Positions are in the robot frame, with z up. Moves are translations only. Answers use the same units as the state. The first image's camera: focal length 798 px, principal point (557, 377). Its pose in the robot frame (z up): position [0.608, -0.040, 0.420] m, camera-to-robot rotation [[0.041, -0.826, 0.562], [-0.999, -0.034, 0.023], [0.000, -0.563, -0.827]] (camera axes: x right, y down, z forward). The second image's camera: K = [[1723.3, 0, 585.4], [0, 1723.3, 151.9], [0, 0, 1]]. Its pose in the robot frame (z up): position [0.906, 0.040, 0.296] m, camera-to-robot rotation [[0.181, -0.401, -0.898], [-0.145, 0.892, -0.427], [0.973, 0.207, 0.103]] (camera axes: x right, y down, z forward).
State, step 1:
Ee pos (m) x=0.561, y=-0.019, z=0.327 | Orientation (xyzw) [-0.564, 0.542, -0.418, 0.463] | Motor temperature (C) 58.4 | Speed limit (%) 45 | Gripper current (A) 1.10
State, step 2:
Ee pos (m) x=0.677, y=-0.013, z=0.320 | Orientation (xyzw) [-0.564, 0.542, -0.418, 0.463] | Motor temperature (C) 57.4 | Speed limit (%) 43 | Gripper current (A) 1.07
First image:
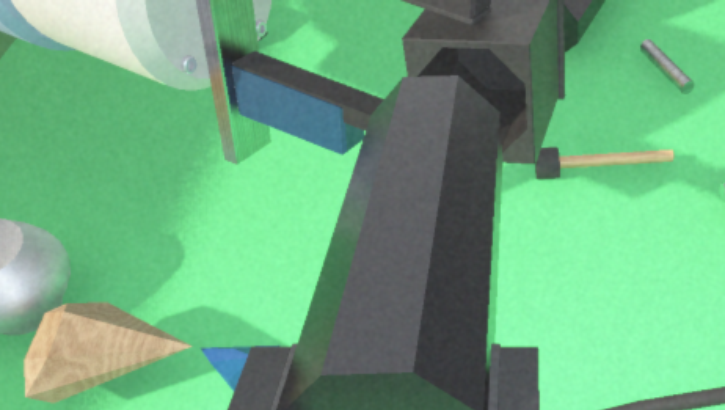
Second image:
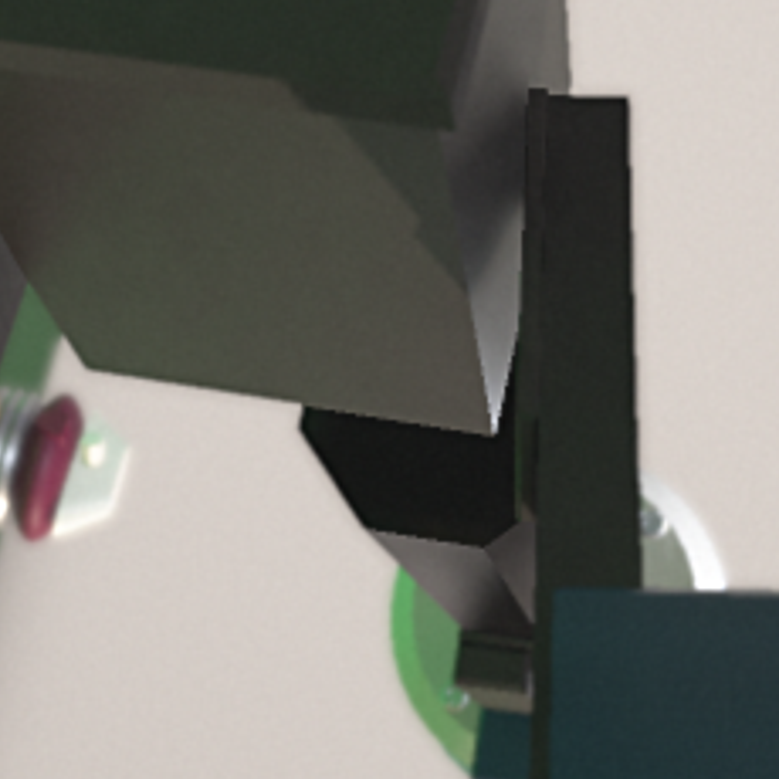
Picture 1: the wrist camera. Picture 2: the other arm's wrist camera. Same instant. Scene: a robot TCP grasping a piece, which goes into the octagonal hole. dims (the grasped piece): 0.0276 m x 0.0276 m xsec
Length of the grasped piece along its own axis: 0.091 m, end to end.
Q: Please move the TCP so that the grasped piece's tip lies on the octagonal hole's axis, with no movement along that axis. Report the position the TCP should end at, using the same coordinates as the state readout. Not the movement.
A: x=0.676, y=-0.013, z=0.314
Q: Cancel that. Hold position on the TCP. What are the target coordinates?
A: x=0.677, y=-0.013, z=0.320
